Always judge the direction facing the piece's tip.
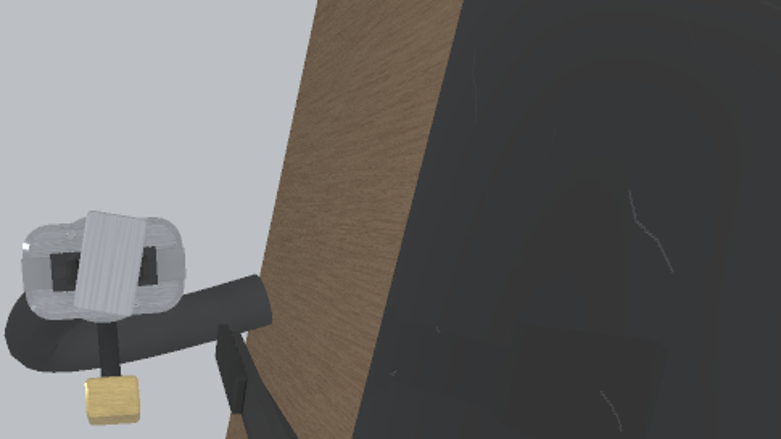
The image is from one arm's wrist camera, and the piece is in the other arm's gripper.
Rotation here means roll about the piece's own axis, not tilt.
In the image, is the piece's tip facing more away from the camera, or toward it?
toward

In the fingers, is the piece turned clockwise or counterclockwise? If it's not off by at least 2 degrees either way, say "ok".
clockwise

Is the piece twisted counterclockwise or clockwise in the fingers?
clockwise
